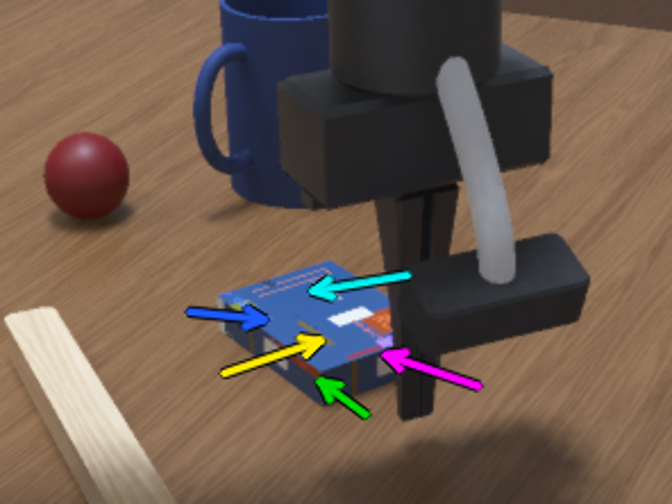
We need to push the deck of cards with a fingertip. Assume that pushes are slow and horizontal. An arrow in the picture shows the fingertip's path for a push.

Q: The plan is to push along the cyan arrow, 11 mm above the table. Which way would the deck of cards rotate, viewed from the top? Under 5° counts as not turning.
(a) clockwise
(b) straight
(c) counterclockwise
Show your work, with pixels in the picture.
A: The push goes from [407, 275] to [313, 291].
In the picture, it goes mostly left.
The center of mass is at [326, 329].
The push's line passes above the center of mass.
Pushing left, above the center of mass, turns it counterclockwise.
Answer: c
